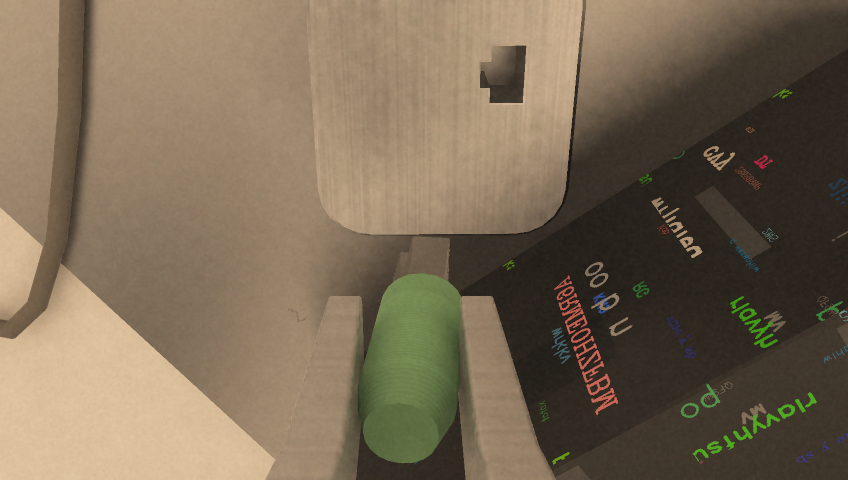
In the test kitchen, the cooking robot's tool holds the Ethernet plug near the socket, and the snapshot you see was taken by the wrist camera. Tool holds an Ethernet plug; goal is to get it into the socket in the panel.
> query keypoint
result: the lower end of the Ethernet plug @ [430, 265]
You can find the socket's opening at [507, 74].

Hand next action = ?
Swing the Ethernet plug's back end 6° to the right, pivoting on its tip. Shift the Ethernet plug 22.1 mm to the right and 21.4 mm toward the viewer. Then push it straight in.
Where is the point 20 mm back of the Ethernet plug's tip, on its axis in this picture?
[419, 325]
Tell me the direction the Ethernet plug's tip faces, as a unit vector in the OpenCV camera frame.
[0.09, -0.44, 0.89]
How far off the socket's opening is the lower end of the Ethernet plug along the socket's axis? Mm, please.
36.3 mm
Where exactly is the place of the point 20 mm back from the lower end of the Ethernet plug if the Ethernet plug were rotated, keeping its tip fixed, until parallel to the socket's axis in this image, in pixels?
[433, 325]
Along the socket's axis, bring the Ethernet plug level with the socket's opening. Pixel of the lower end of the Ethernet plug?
[427, 188]
